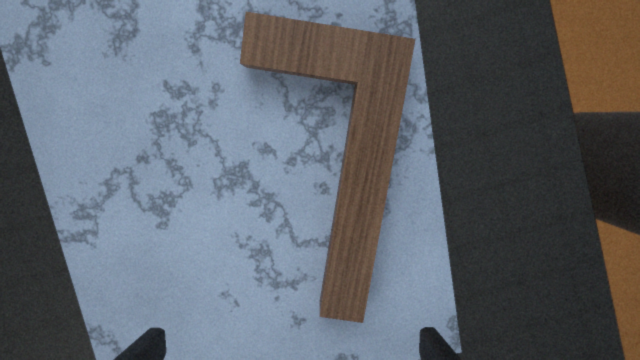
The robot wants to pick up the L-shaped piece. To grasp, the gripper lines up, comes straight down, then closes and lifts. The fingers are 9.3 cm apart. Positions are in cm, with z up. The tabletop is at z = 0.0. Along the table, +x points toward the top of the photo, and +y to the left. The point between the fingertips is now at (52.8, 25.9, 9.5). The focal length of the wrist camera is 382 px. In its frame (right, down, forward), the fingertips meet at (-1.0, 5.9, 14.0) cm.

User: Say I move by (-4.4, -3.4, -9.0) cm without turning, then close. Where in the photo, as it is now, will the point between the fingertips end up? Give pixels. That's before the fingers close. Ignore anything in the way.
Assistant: (357, 321)

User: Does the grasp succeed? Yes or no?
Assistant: No
